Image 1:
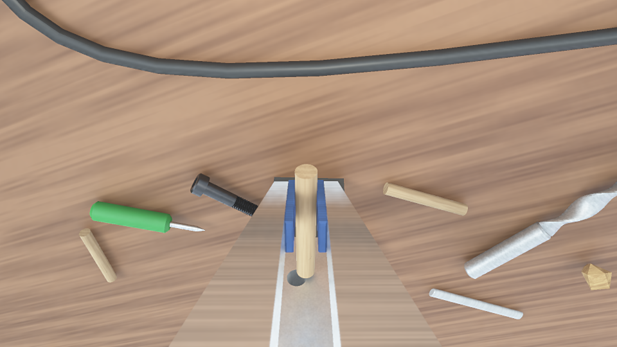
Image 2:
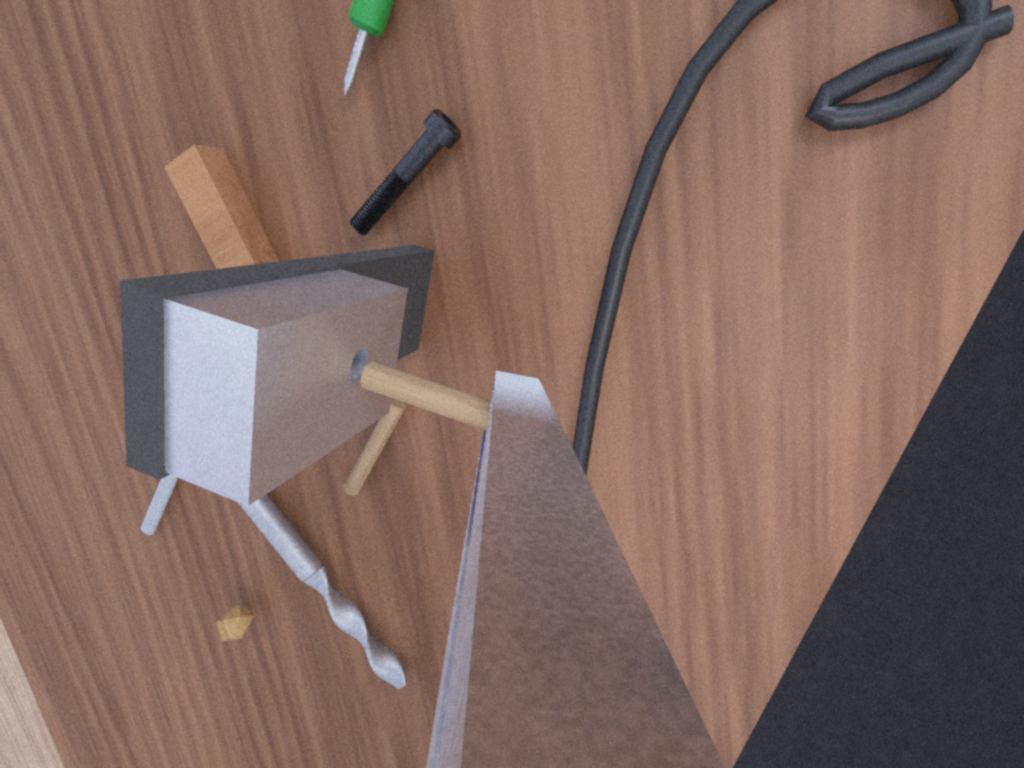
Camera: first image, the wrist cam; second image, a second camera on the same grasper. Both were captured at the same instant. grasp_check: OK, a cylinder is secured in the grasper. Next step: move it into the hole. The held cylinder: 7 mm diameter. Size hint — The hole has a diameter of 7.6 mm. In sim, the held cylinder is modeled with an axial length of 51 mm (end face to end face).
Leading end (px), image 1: (305, 270)
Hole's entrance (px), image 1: (296, 277)
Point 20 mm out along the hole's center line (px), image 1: (295, 244)
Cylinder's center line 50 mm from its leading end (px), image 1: (306, 172)
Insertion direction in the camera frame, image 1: [0.00, 0.75, 0.66]
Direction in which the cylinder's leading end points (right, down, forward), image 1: [-0.01, 0.75, 0.66]
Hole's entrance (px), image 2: (359, 363)
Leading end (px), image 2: (368, 374)
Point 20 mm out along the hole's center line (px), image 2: (433, 387)
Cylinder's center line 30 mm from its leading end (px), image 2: (478, 412)
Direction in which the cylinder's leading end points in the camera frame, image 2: [-0.93, -0.30, 0.21]
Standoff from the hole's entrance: 1.4 mm
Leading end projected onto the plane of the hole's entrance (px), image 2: (363, 373)
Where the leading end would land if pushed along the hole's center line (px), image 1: (305, 272)
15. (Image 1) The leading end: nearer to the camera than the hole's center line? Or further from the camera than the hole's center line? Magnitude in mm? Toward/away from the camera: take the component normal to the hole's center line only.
Further, 2.2 mm
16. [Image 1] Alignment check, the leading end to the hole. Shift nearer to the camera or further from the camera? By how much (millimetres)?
Nearer, 2.2 mm
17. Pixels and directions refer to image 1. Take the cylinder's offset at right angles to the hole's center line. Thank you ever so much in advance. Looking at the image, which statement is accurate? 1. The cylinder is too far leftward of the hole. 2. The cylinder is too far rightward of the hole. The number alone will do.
2
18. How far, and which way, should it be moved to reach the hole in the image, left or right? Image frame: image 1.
3.5 mm left
